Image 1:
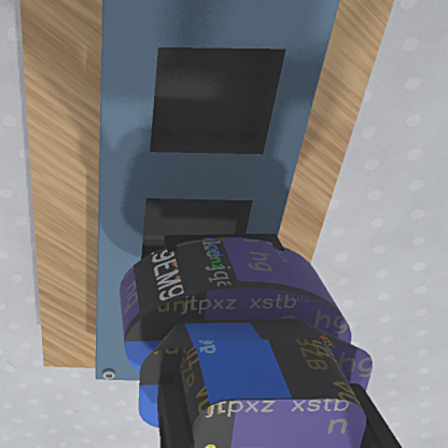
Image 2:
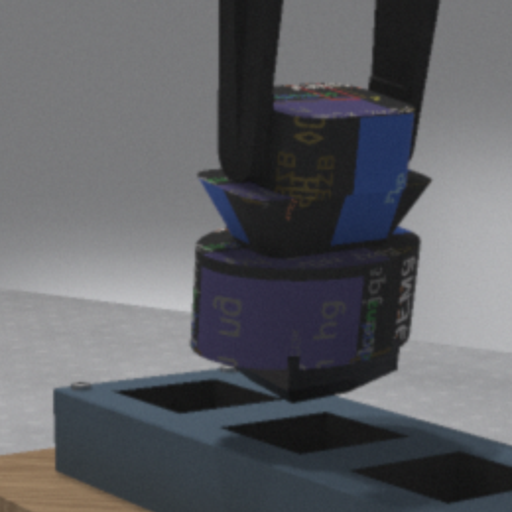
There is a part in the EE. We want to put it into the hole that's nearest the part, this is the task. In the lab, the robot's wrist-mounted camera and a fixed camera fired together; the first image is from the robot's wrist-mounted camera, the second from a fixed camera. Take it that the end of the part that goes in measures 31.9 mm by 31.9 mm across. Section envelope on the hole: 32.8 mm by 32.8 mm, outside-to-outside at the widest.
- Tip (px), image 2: [298, 386]
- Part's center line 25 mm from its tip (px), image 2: [307, 283]

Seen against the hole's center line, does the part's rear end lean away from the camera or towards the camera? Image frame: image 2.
Towards

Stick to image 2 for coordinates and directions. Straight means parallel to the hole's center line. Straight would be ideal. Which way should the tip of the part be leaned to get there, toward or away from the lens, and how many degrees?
Toward the lens, 9°
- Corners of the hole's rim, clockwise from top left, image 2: [218, 427], [326, 411], [410, 436], [300, 454]
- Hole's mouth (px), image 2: [314, 431]
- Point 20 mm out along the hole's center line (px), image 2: [315, 348]

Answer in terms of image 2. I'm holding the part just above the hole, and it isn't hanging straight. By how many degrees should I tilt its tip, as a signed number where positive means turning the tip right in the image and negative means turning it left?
4°

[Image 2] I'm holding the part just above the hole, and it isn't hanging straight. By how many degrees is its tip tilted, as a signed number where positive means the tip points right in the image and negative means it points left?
-4°
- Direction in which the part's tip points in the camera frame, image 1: [0.00, -0.44, 0.90]

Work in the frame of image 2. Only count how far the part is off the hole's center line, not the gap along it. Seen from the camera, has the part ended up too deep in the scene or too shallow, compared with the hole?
Too shallow

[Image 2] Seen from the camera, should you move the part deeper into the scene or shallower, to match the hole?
Deeper
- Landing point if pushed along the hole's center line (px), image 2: [298, 433]
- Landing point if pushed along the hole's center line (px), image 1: [205, 241]
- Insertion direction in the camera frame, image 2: [-0.02, 0.95, 0.32]
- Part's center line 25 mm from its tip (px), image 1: [228, 319]
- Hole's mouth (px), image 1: [193, 238]
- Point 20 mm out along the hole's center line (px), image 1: [201, 284]
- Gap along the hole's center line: 11 mm

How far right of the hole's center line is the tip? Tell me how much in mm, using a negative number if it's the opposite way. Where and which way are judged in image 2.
-4

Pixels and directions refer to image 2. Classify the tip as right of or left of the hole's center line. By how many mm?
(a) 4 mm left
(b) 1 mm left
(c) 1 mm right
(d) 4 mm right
a
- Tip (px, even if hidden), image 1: [210, 265]

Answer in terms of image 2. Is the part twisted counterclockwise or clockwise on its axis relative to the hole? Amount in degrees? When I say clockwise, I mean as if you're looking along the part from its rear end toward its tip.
1° counterclockwise

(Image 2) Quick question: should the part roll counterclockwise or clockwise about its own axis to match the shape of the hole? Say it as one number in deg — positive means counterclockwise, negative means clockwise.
-1

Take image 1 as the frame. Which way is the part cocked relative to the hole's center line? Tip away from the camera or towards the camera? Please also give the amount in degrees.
9° away
